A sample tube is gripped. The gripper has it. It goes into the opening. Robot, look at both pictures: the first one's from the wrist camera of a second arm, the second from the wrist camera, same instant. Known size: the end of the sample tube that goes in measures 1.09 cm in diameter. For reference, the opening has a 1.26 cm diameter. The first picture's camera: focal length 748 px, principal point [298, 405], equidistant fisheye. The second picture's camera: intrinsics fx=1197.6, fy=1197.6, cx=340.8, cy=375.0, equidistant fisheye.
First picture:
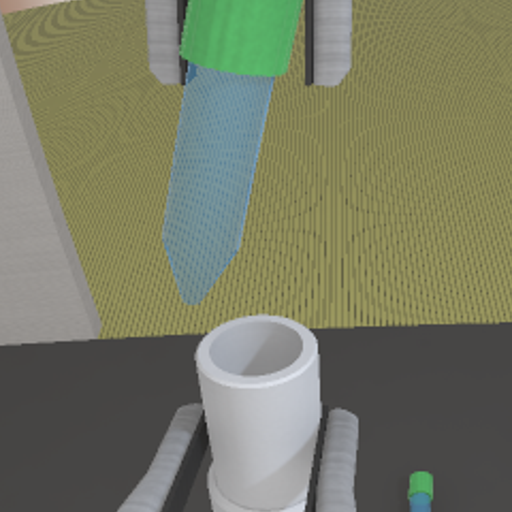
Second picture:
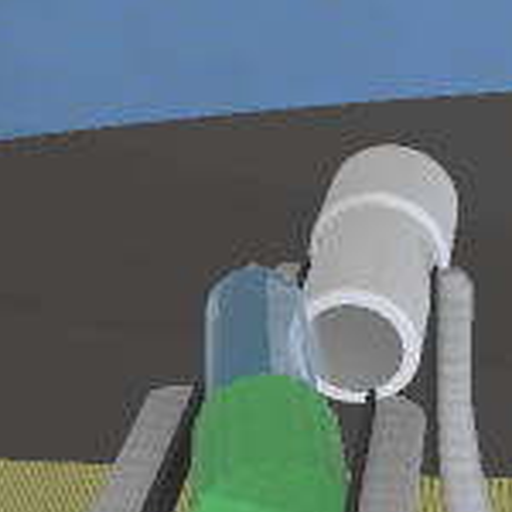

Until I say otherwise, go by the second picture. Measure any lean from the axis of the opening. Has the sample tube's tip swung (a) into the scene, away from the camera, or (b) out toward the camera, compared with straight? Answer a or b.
a
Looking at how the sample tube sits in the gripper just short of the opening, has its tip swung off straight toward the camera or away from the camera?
Its tip has swung 9° away from the camera.
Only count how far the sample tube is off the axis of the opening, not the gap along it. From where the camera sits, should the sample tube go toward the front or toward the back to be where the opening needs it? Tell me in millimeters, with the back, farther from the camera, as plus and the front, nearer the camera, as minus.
+5.6 mm
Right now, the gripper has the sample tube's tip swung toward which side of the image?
Left
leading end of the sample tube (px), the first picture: [191, 300]
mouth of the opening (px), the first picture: [256, 347]
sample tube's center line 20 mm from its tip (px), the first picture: [212, 173]
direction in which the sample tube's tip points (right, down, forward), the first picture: [-0.21, 0.77, 0.60]
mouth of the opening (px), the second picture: [352, 349]
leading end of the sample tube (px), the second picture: [253, 275]
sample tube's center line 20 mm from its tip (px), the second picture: [259, 355]
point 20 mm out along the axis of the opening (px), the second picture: [324, 448]
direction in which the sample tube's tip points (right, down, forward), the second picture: [-0.10, -0.49, 0.87]
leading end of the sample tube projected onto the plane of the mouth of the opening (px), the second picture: [254, 271]
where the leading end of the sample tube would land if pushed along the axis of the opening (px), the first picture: [192, 305]
